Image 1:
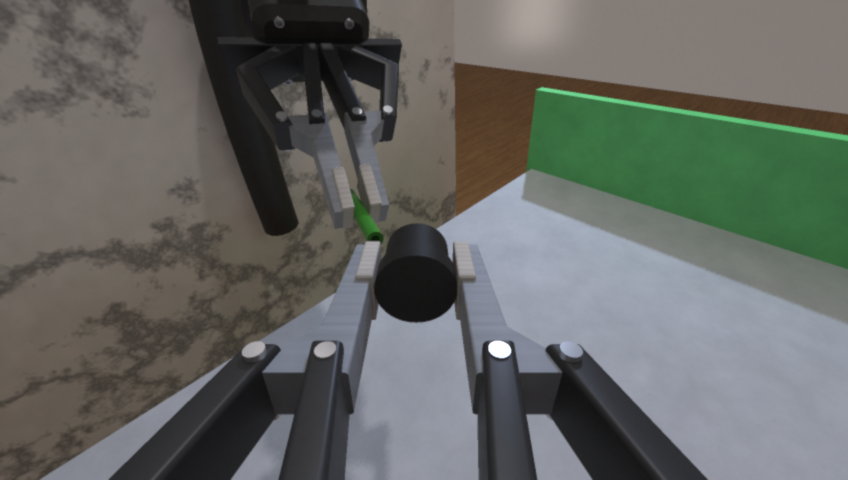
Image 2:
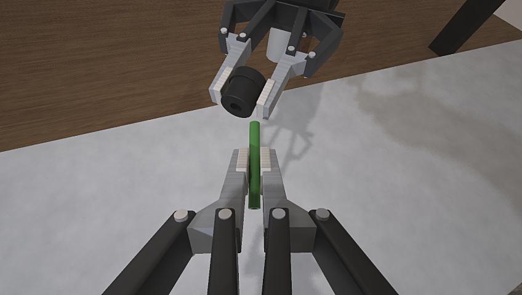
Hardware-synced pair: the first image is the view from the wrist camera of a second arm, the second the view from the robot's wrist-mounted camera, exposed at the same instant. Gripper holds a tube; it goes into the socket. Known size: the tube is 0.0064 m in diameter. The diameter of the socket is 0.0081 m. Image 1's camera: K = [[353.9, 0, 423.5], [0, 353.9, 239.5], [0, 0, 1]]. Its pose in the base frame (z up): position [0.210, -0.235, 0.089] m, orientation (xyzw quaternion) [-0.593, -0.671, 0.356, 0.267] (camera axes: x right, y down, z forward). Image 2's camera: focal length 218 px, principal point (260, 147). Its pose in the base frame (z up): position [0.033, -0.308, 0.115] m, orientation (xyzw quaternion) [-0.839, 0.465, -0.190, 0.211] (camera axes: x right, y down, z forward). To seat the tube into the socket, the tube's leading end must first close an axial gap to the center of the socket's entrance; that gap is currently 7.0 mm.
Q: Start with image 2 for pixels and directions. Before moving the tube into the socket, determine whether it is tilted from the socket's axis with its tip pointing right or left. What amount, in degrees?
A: 21° left

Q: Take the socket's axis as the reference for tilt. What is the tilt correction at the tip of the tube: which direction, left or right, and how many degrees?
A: Right, 21°

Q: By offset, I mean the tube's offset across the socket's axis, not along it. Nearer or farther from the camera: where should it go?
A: farther

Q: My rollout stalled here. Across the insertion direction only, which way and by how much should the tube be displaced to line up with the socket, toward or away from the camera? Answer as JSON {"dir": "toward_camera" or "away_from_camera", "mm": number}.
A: {"dir": "away_from_camera", "mm": 5.2}

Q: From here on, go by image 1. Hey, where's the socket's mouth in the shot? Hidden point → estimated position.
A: (417, 250)

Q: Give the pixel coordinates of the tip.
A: (375, 239)

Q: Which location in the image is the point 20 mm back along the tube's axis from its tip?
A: (363, 218)

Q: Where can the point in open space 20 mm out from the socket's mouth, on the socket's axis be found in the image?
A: (418, 225)

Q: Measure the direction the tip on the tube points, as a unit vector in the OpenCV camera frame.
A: [0.37, 0.44, -0.82]

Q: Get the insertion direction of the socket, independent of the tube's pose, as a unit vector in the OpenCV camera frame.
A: [0.00, 0.48, -0.88]

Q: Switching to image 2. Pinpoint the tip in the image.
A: (254, 123)

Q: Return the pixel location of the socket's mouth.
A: (235, 107)

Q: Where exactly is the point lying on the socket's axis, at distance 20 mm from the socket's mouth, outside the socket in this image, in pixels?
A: (222, 133)

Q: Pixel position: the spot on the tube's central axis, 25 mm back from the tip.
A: (254, 161)

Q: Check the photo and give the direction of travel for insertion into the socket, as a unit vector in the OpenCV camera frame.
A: [0.36, -0.84, 0.41]

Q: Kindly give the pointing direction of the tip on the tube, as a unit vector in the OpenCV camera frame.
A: [-0.01, -0.91, 0.42]

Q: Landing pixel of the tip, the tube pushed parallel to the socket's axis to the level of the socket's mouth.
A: (258, 114)

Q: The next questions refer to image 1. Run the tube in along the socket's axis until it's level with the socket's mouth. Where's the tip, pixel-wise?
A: (373, 248)
